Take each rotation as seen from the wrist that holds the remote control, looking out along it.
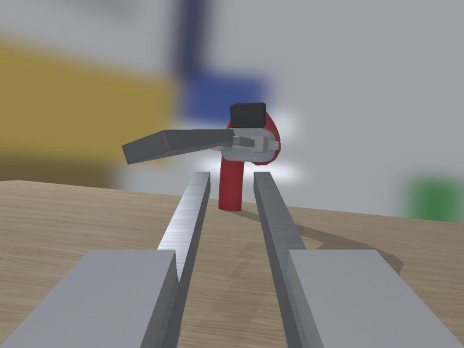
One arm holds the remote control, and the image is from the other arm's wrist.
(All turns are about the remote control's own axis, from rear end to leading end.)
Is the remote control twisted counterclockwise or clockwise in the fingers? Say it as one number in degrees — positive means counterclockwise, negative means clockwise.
-18
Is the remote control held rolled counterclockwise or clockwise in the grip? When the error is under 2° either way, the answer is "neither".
Clockwise
